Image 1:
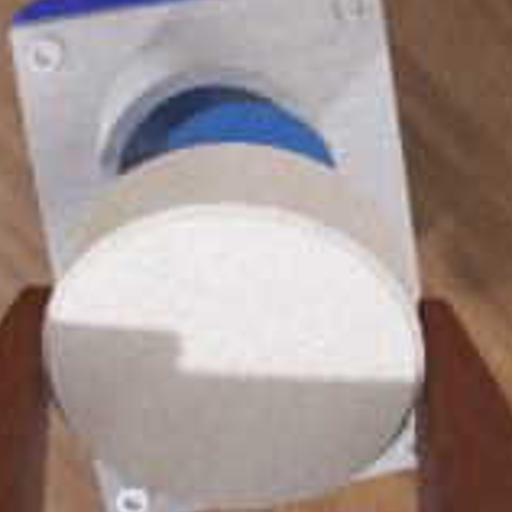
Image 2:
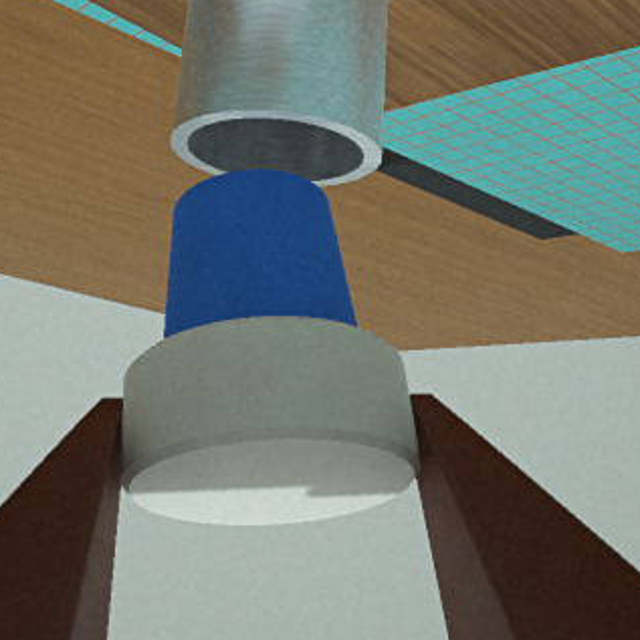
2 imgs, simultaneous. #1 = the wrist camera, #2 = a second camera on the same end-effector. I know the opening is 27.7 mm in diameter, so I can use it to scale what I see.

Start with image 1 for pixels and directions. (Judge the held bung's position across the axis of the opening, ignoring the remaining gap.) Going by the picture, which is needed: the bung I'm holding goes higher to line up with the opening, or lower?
lower

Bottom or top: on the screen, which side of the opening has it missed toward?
top

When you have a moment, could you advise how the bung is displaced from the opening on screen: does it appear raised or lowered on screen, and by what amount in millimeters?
Raised, 1.5 mm

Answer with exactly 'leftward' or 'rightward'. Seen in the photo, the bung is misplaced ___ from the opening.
rightward

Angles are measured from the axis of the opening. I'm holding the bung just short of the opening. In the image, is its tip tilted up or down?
Up

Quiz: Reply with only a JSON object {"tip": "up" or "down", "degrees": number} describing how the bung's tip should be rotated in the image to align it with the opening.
{"tip": "down", "degrees": 15}

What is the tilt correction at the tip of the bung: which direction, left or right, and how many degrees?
Left, 9°
